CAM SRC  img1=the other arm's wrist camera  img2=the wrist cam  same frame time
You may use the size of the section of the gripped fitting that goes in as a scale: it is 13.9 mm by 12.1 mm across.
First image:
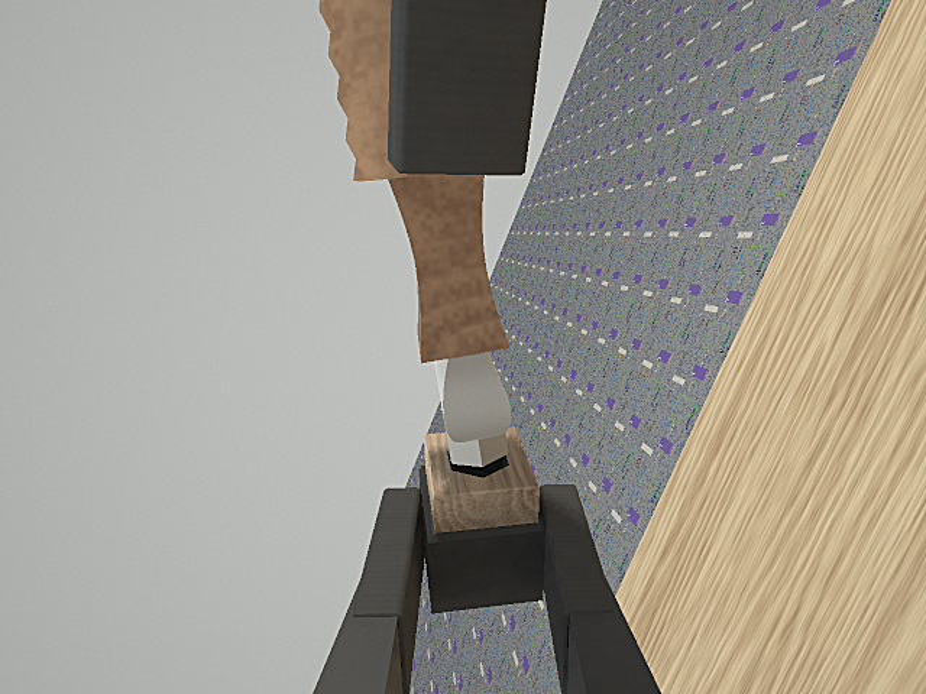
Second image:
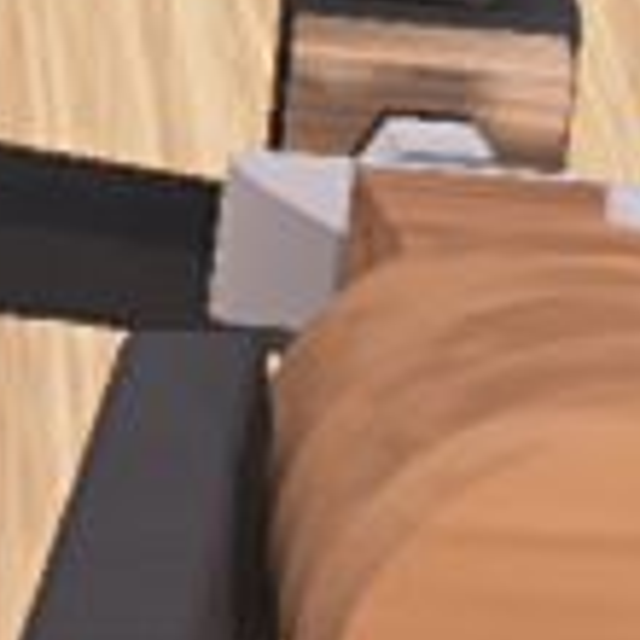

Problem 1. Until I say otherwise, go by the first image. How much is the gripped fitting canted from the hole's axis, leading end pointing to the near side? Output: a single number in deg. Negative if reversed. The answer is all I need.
5

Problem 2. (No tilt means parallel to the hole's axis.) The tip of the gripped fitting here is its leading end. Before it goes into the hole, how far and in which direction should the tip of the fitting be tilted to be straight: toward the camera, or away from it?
5° away from the camera
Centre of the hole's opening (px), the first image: (477, 458)
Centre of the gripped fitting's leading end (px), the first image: (478, 451)
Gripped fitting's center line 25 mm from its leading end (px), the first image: (460, 341)
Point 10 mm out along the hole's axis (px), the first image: (477, 417)
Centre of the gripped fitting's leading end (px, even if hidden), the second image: (421, 191)
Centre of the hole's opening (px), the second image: (420, 182)
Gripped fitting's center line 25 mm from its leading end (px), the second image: (468, 284)
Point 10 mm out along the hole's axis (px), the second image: (423, 229)
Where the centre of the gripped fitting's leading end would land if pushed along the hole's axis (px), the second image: (420, 183)
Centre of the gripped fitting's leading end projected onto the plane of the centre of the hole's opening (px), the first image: (478, 458)

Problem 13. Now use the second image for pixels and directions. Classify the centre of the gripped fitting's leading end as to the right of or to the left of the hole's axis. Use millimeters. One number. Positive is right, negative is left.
0.0

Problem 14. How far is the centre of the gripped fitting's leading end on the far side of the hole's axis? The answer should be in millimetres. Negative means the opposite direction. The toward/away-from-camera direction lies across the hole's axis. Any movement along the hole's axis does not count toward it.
0.1
